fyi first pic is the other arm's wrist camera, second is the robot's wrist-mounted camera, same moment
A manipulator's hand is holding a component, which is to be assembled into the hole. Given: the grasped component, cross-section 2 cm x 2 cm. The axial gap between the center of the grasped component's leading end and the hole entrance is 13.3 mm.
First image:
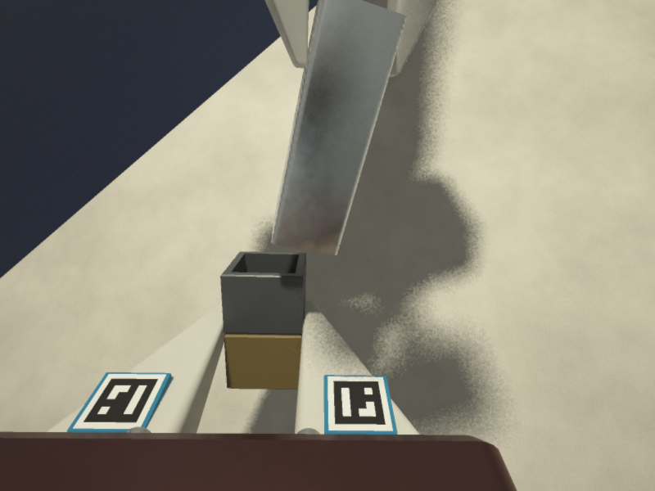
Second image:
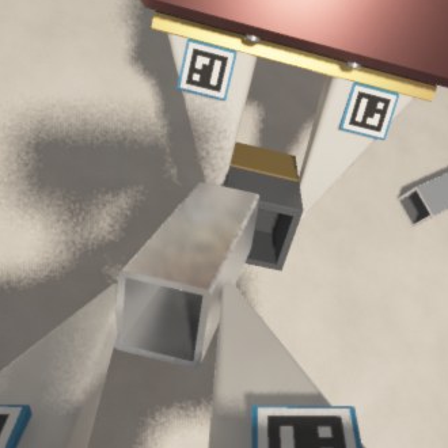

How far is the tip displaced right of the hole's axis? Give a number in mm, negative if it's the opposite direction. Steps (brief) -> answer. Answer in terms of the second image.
Tip at [224, 217], hole at [255, 234]
Gap along the axis ≈ 13.3 mm
Pushed straight in, it lands at [226, 196]
Its miss has a component of 30.5 px left
Scale that way ≈ 2.91 px/mm
Offset = 30.5 / 2.91 = 10.5 mm
Final answer: -10.5
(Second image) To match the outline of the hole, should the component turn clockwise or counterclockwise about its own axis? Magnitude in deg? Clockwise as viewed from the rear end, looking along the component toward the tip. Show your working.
Across its tip, its midline runs from [194, 210] to [255, 223]
Matched to the hole, that would run from [194, 207] to [254, 227]
So it's rolled about 6° counterclockwise
Final answer: 6° clockwise
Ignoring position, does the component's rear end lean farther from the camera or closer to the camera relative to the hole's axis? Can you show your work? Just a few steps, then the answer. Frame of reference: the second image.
Tip at [224, 217]
50 mm back along its center line: [177, 292]
If it were straight, that would be at [215, 328]
The difference has a component of 29.1 px closer to the camera
At about 3.22 px/mm, that's 29.1 / 3.22 = 9.0 mm
Its rear end leans asin(9.0 / 50) = 10° that way, so its tip points farther from the camera
Final answer: Closer
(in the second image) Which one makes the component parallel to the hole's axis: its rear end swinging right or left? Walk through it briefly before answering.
Tip at [224, 217]
50 mm back along its center line: [177, 292]
If it were straight, that would be at [215, 328]
The difference has a component of 37.9 px left
At about 4.24 px/mm, that's 37.9 / 4.24 = 8.9 mm
Its rear end leans asin(8.9 / 50) = 10° that way, so its tip points right
Final answer: Right
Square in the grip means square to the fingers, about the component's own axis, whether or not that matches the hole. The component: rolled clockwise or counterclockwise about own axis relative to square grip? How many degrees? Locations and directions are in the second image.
9° clockwise
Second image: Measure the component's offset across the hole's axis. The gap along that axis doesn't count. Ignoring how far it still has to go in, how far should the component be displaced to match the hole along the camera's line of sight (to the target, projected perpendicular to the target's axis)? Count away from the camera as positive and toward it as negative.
+15.1 mm
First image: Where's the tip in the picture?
[303, 236]
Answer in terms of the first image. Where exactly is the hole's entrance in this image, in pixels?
[267, 262]
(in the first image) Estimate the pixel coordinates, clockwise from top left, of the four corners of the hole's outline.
[244, 253], [299, 254], [295, 273], [230, 272]
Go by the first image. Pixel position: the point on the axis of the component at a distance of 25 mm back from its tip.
[322, 159]
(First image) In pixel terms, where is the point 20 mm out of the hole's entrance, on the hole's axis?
[266, 208]
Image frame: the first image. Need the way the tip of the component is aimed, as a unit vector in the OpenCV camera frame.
[-0.25, 0.89, 0.39]
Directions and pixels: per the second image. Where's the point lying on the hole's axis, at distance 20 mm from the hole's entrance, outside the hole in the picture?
[255, 269]
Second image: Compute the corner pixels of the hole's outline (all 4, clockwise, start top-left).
[233, 202], [293, 216], [276, 264], [219, 252]
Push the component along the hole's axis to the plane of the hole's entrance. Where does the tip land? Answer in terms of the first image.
[303, 275]
